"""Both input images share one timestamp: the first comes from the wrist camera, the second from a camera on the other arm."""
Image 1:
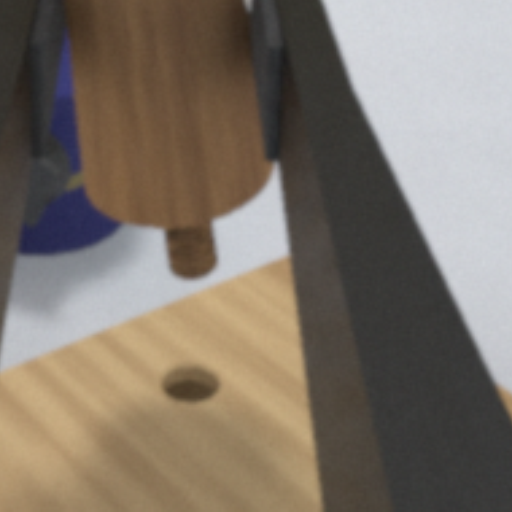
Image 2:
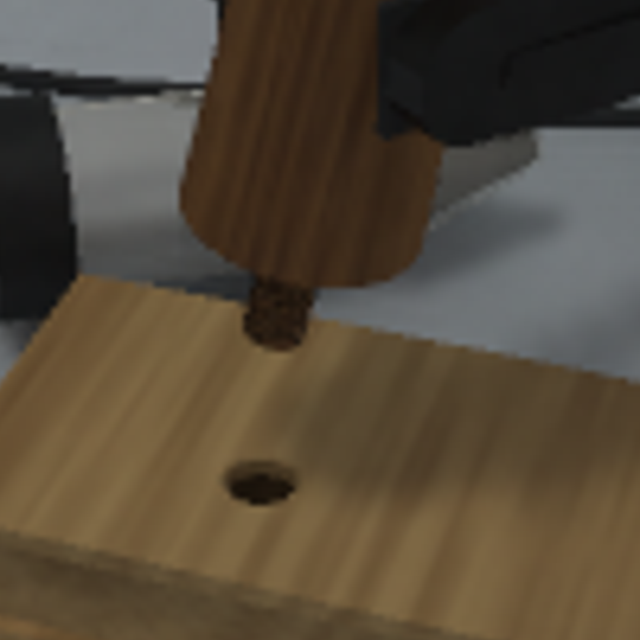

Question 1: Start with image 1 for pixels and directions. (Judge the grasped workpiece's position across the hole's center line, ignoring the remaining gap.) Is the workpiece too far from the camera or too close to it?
Too close to the camera, by 1.4 mm.

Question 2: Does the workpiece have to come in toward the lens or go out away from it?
out

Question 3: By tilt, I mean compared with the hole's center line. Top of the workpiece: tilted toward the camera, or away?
Toward

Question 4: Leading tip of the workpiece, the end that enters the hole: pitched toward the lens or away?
Away

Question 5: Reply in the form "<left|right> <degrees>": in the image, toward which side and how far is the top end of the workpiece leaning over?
left 8

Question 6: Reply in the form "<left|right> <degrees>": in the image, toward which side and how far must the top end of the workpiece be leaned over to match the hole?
right 8
